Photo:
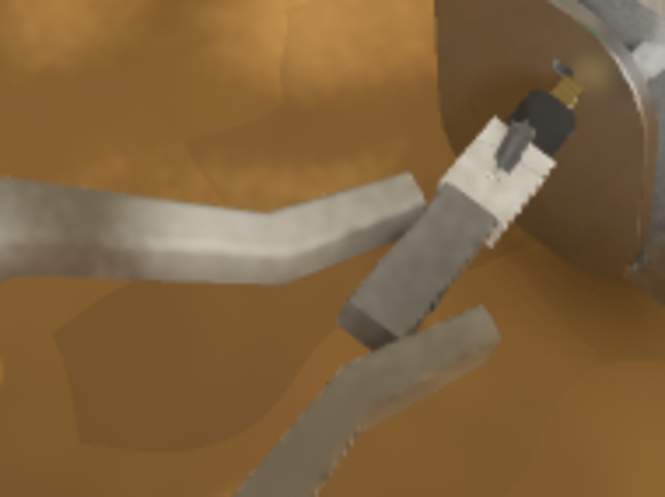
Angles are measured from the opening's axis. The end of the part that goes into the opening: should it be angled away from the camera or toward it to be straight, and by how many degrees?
Toward the camera, 6°
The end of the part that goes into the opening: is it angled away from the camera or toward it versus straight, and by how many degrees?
Away from the camera, 6°
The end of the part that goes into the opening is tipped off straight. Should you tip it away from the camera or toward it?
toward
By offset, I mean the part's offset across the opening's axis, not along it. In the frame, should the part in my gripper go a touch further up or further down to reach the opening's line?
up
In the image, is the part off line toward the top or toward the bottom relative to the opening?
Toward the bottom
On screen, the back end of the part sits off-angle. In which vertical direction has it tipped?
Down
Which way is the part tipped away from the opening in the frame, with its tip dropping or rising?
rising
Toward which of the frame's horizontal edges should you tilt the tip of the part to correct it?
Toward the bottom edge
